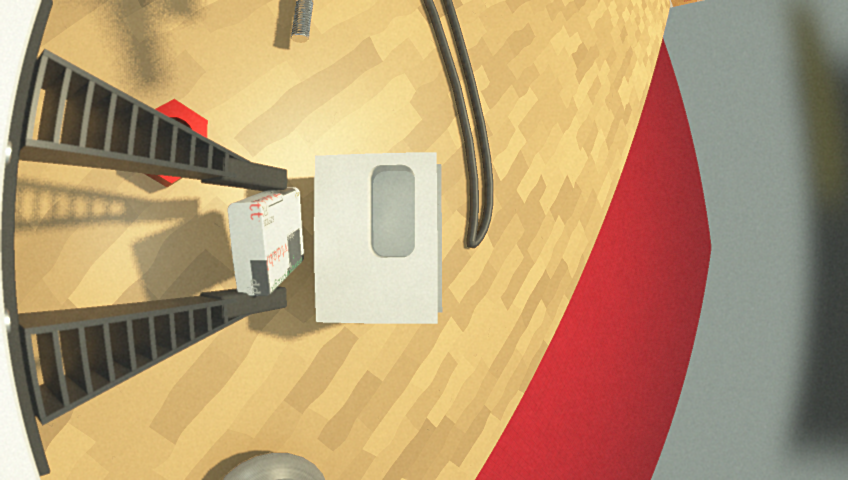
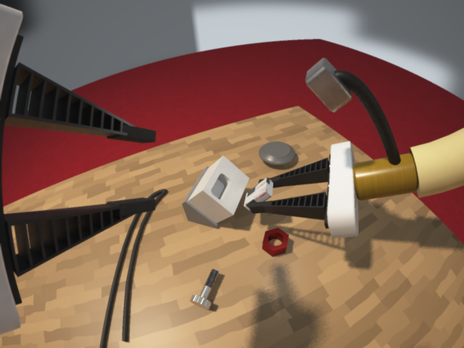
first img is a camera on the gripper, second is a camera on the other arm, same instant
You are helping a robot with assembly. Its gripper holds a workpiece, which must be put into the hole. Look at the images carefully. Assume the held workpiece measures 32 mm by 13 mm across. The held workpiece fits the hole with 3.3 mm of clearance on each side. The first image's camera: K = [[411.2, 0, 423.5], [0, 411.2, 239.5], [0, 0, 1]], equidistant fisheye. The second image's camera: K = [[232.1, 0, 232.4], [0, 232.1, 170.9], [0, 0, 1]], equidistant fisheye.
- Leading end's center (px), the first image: (287, 225)
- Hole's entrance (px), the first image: (391, 210)
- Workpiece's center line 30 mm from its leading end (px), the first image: (258, 243)
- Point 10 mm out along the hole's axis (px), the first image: (388, 209)
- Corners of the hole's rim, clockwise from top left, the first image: (367, 165), (414, 164), (415, 257), (367, 257)
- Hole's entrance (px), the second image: (221, 186)
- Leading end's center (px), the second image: (248, 201)
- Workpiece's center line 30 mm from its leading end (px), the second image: (264, 190)
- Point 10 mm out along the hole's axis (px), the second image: (225, 183)
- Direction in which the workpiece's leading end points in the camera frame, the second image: [-0.66, 0.57, 0.49]
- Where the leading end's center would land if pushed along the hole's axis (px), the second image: (246, 202)
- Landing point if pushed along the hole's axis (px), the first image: (291, 225)
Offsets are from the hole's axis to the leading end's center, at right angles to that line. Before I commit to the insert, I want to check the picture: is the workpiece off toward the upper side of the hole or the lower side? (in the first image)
It's off toward the lower side in the picture.
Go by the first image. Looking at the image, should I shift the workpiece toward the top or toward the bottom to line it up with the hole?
Shift it toward the top of the image.
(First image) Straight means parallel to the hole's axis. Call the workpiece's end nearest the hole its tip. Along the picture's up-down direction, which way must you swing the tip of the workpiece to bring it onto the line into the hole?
Downward
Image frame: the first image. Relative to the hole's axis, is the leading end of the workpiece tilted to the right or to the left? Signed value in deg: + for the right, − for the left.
0.2
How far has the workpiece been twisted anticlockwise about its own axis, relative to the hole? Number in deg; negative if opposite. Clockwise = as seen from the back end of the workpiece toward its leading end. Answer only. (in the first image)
-0.8
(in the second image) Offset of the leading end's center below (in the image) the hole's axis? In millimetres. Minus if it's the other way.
36.3
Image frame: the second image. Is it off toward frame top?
No
